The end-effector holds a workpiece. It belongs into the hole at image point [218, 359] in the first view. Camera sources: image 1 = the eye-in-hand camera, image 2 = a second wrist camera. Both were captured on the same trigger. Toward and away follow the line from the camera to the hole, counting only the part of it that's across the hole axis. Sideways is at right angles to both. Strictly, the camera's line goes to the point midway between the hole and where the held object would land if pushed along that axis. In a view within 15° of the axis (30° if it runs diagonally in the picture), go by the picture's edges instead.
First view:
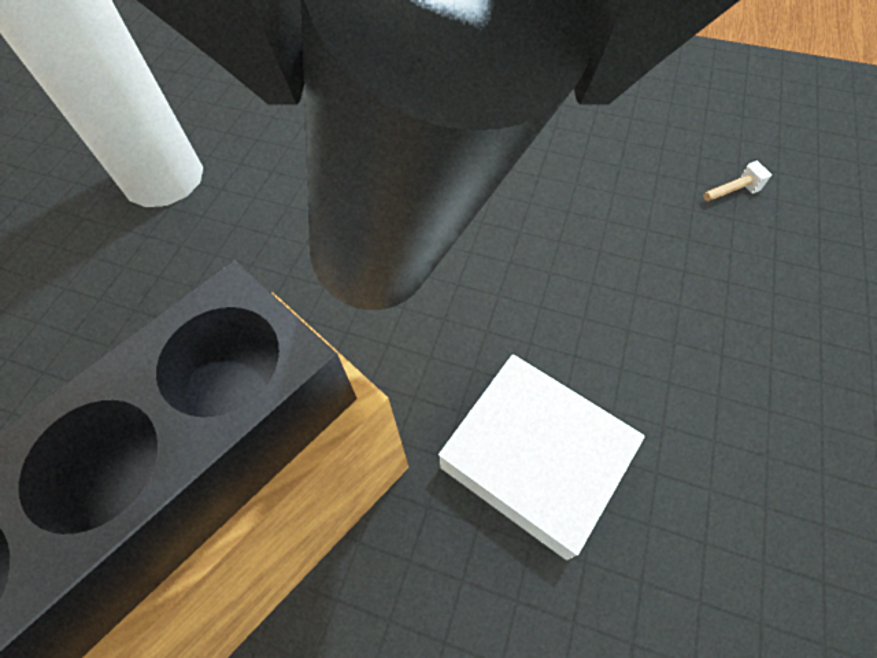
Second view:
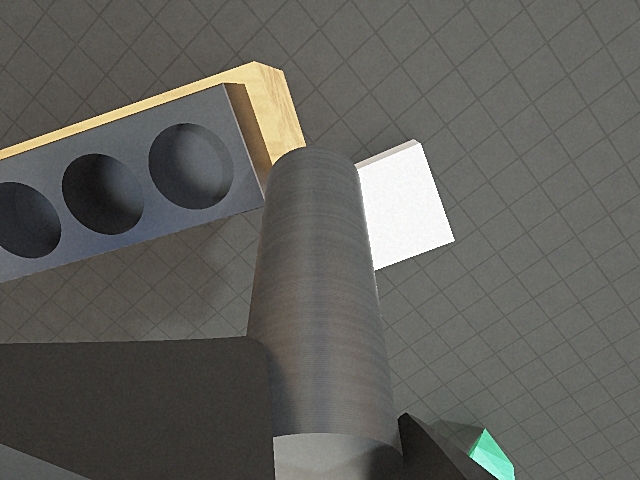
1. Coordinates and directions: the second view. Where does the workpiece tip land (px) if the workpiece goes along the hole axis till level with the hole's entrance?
(316, 175)

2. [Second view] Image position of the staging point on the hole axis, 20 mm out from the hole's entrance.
(168, 179)

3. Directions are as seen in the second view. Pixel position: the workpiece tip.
(313, 186)

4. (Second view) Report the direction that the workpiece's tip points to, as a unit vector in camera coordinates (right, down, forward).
[-0.01, -0.69, 0.72]

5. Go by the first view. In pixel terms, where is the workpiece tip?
(371, 251)

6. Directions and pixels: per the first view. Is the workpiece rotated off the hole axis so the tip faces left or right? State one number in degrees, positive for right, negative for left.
-3

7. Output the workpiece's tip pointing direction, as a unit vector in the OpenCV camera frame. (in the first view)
[-0.23, 0.17, 0.96]

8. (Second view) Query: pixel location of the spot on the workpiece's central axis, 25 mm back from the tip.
(314, 242)

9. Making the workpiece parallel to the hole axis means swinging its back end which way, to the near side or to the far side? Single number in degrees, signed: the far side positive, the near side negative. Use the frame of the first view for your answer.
+23

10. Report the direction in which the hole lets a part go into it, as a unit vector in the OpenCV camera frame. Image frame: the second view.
[0.05, -0.35, 0.94]

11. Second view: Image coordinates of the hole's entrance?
(190, 168)

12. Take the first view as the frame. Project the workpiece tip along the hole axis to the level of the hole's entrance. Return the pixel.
(380, 289)

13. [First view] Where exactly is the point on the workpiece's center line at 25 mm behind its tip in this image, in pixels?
(385, 210)

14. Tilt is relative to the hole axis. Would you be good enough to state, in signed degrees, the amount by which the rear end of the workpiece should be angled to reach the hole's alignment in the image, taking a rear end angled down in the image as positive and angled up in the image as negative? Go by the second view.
-23°

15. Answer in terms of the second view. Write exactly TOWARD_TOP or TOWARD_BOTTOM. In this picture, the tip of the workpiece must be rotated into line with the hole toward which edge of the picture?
TOWARD_BOTTOM

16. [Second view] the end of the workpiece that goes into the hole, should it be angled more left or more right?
right

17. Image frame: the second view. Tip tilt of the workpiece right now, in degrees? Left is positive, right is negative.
+4°

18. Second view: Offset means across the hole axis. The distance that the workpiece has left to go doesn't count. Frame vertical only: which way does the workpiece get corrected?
Toward the top

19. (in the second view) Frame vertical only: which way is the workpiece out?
Toward the bottom
